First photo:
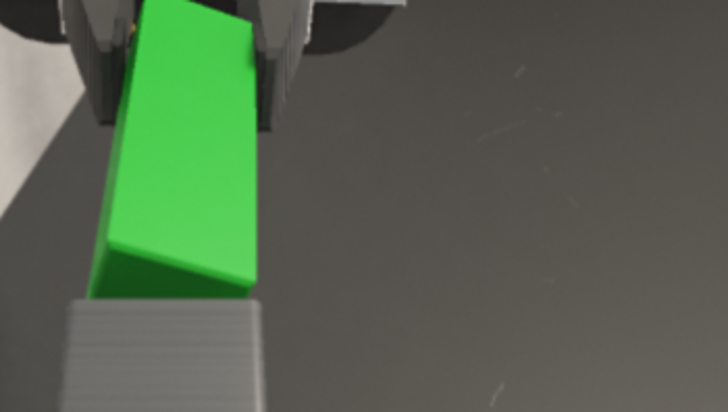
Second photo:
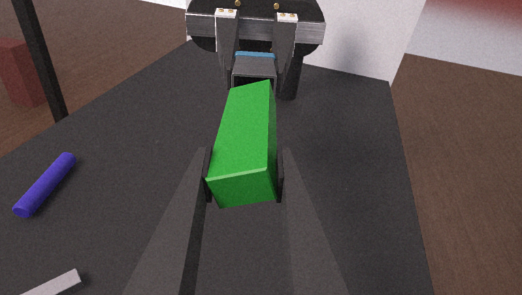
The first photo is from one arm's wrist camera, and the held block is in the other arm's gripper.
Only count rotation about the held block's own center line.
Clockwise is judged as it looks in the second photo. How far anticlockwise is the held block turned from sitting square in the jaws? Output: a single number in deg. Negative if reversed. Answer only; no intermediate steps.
16
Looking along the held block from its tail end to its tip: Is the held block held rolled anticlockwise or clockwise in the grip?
Anticlockwise
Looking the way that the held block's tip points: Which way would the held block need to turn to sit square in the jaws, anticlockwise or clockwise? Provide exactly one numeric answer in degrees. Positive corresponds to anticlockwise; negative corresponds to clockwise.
-16
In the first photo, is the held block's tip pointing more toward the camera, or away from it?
Toward
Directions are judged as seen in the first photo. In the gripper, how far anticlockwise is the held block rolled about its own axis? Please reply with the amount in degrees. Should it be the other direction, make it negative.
-16
